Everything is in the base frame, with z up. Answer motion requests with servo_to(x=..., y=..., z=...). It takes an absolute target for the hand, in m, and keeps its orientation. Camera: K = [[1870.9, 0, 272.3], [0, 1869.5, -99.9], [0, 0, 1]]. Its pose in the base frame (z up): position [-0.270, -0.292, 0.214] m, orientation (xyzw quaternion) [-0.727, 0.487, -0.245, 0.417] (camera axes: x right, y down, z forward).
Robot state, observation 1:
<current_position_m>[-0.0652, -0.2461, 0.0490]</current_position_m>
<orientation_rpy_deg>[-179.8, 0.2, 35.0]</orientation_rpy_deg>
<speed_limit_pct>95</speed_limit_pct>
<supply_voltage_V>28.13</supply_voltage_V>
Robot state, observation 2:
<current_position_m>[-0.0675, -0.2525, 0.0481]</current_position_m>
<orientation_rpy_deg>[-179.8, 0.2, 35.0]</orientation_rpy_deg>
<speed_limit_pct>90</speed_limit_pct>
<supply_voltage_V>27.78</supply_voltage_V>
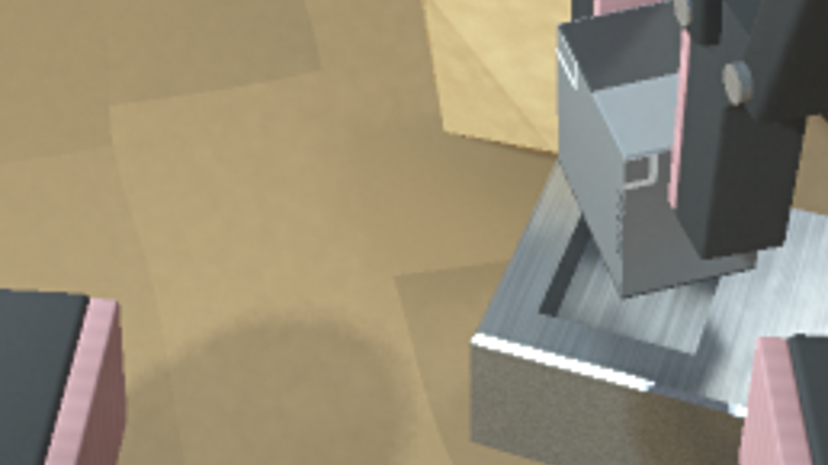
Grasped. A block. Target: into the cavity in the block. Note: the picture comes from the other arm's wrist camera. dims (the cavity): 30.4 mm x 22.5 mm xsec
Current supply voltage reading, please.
27.78 V

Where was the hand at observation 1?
[-0.0652, -0.2461, 0.0490]

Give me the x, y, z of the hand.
[-0.0675, -0.2525, 0.0481]

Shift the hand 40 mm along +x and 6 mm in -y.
servo_to(x=-0.0275, y=-0.2585, z=0.0481)
